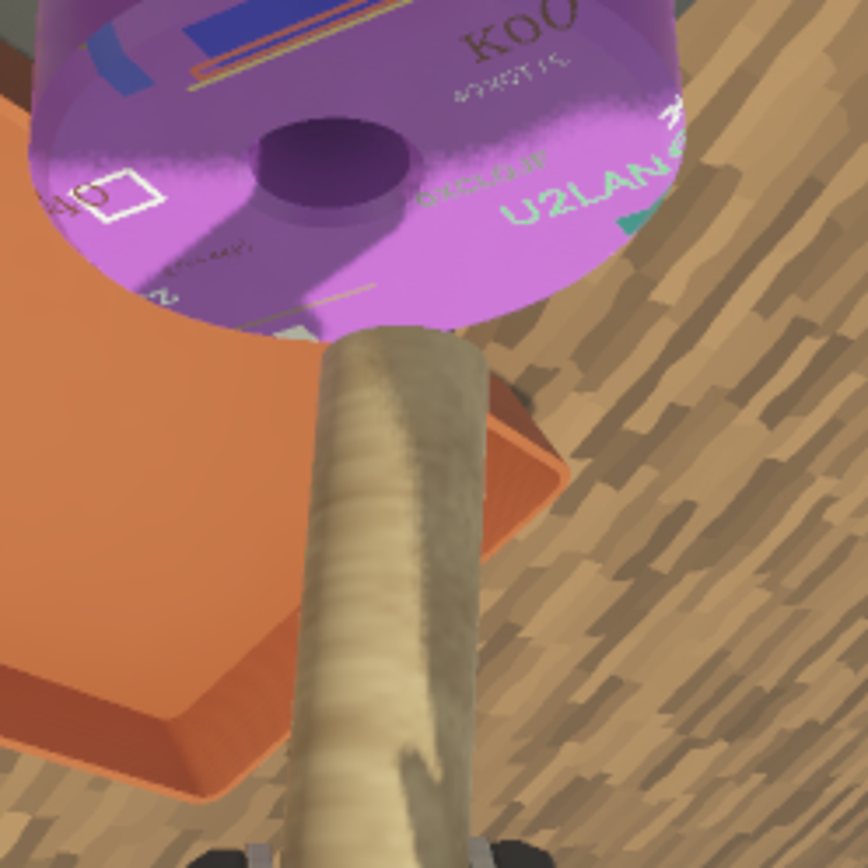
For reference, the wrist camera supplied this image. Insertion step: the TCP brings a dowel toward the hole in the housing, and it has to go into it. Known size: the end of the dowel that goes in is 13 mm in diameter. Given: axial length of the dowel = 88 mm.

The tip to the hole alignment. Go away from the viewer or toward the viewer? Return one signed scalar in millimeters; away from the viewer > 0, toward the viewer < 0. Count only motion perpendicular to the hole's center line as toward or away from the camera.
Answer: 4.0

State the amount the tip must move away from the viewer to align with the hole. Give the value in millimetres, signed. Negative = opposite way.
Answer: 4.0

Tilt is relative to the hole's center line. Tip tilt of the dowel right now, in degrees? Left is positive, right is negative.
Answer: -4°

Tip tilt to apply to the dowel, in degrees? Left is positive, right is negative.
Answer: +4°
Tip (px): [404, 367]
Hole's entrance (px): [330, 175]
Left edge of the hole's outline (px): [250, 178]
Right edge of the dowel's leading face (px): [489, 370]
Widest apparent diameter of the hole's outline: 160 px
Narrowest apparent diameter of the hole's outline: 92 px
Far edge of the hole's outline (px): [332, 219]
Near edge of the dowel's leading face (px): [405, 324]
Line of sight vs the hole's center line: 55°
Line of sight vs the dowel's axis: 61°
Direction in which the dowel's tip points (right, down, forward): [0.10, -0.92, 0.38]
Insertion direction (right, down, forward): [0.03, -0.92, 0.39]
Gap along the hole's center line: 20.9 mm
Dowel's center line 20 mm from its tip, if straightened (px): [410, 606]
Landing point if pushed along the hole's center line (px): [398, 144]
